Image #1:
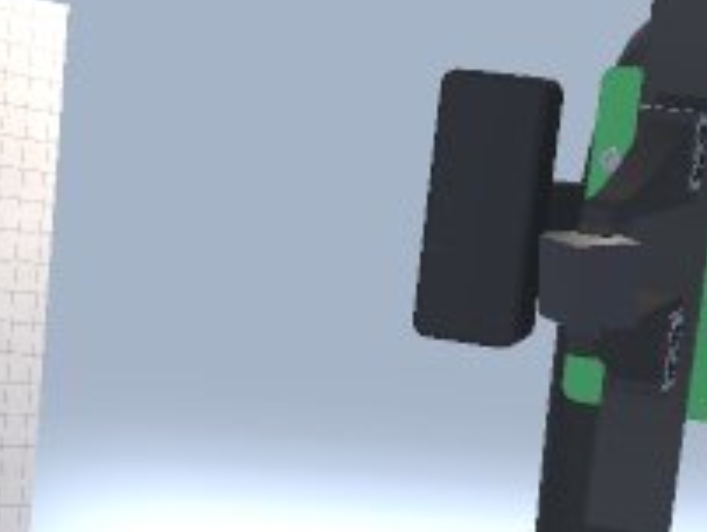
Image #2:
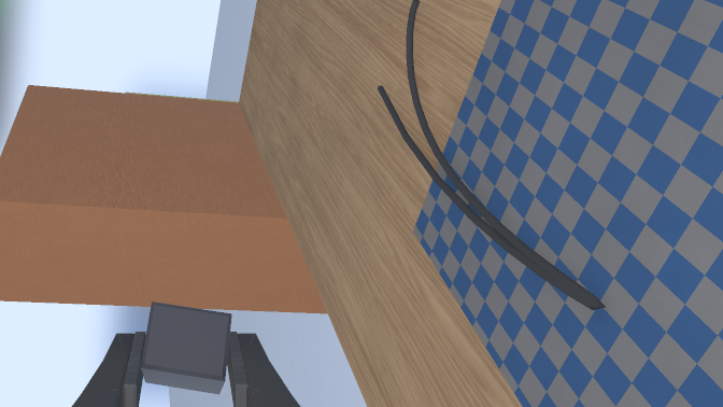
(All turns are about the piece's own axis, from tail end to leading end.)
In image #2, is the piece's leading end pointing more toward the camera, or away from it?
away
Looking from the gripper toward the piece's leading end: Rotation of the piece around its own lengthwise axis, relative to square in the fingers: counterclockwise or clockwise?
clockwise
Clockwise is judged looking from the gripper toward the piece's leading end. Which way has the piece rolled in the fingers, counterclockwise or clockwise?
clockwise
